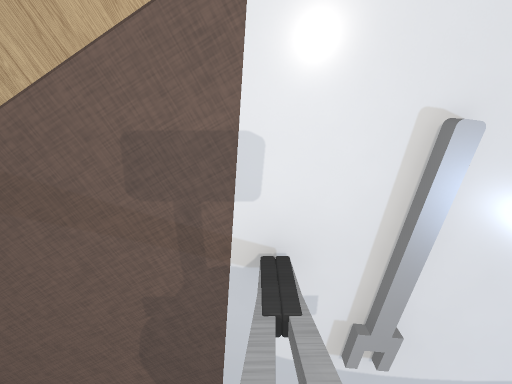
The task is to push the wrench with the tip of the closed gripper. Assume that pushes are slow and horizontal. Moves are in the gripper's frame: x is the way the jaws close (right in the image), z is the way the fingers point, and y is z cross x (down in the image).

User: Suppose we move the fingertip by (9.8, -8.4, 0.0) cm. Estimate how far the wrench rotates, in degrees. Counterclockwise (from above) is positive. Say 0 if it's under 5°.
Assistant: -11

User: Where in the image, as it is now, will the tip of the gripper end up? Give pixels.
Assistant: (491, 112)

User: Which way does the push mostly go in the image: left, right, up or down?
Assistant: right

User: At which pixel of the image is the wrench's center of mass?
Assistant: (400, 277)

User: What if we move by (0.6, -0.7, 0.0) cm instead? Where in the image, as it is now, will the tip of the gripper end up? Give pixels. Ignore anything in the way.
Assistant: (286, 255)

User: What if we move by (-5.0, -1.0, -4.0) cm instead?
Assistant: (160, 310)

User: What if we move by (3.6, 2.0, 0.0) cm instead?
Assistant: (332, 292)

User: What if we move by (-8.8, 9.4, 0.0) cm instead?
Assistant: (151, 373)
